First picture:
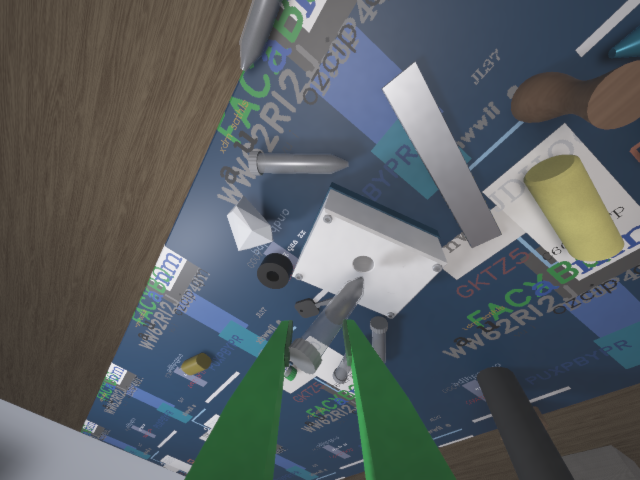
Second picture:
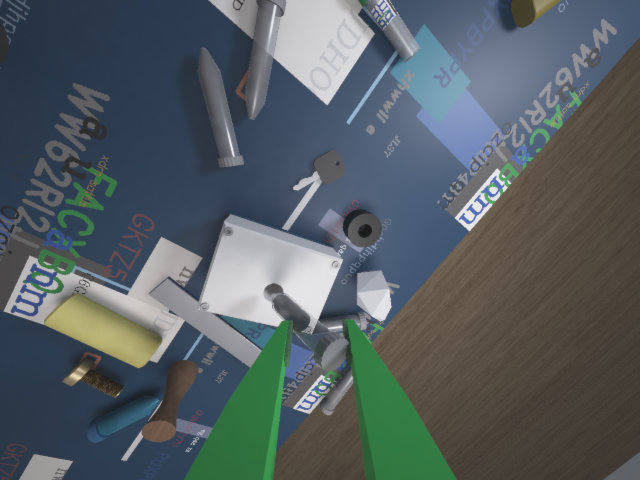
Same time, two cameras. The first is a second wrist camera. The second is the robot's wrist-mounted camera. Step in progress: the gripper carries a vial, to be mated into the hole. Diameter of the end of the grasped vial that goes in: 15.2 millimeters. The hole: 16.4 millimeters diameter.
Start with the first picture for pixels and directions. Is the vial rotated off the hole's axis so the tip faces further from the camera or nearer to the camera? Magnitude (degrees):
further, 3°
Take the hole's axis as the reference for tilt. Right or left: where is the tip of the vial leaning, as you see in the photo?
right
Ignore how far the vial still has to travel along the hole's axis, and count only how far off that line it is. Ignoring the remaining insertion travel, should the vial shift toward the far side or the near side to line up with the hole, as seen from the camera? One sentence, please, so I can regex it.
It should shift toward the near side.
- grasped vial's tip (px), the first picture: [362, 278]
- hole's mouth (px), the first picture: [363, 264]
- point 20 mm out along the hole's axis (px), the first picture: [362, 282]
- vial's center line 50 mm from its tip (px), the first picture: [327, 324]
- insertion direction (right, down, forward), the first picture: [0.17, -0.56, 0.81]
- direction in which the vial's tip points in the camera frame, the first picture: [0.55, -0.46, 0.70]
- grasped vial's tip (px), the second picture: [273, 295]
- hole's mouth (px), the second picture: [273, 293]
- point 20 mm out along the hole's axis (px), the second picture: [273, 305]
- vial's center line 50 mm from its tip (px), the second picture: [307, 328]
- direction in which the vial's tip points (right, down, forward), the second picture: [-0.57, -0.23, 0.79]
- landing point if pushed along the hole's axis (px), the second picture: [273, 288]
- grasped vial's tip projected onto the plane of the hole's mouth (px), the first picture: [362, 268]
